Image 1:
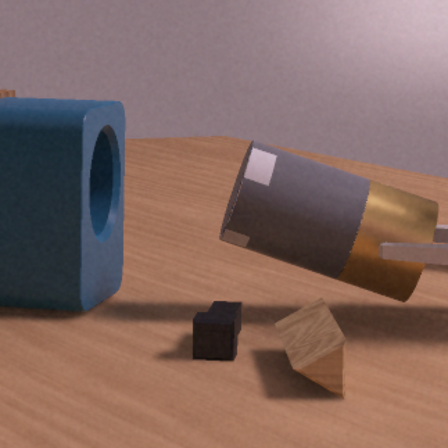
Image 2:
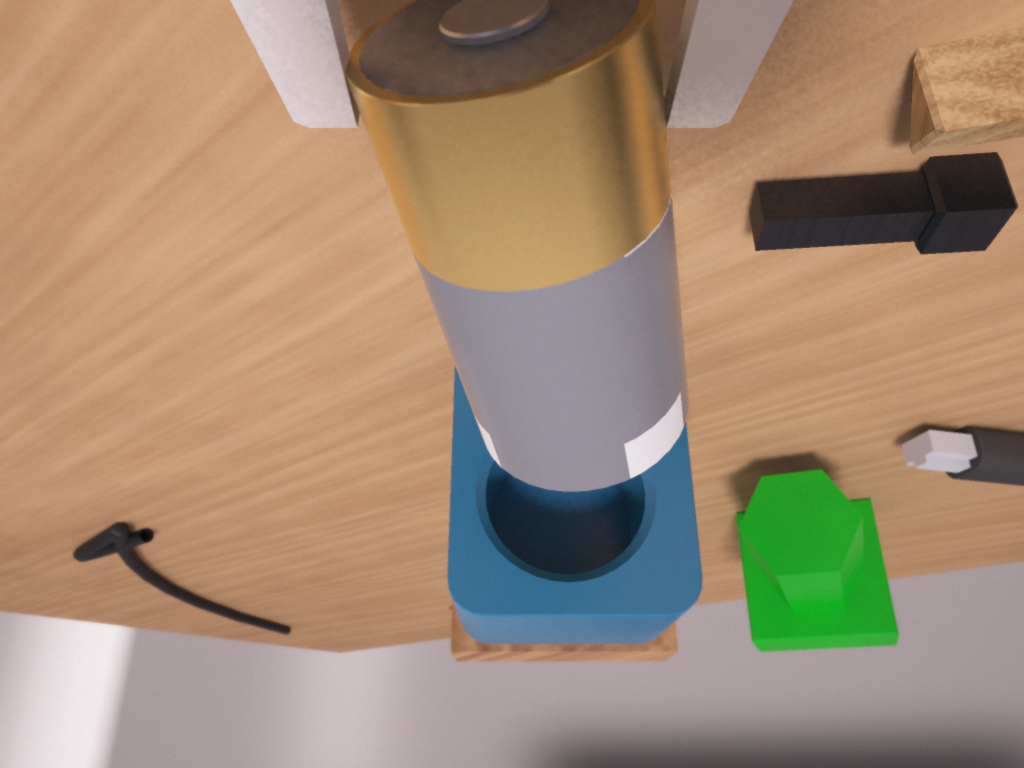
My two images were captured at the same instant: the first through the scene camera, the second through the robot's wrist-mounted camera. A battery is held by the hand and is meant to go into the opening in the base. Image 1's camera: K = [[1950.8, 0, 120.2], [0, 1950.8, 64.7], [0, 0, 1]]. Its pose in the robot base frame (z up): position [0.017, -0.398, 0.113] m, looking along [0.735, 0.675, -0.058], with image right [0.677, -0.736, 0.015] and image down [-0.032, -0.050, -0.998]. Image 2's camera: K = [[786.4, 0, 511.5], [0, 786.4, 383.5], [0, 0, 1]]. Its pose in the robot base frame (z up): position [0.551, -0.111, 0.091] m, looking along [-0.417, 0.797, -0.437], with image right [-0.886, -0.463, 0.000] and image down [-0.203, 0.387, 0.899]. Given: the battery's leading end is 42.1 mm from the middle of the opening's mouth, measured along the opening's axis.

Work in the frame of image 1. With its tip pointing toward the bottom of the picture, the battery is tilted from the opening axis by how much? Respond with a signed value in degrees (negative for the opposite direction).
-16
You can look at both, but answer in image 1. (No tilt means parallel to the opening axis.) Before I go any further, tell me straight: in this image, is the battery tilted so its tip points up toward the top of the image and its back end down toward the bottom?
Yes
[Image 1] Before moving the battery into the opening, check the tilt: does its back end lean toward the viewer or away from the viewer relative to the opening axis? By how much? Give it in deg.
15° away
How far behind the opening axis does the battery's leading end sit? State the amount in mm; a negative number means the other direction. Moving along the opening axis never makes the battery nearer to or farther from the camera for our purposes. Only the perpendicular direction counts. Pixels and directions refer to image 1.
0
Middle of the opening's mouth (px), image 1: [105, 183]
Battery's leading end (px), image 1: [235, 189]
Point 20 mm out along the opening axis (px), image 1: [166, 186]
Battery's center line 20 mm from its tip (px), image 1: [296, 210]
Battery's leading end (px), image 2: [582, 407]
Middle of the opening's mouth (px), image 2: [565, 490]
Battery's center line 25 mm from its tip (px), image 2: [555, 286]
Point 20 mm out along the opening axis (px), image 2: [572, 456]
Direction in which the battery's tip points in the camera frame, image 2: [0.21, 0.68, 0.70]
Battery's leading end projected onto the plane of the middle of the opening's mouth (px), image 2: [566, 491]
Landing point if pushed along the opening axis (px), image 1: [105, 183]
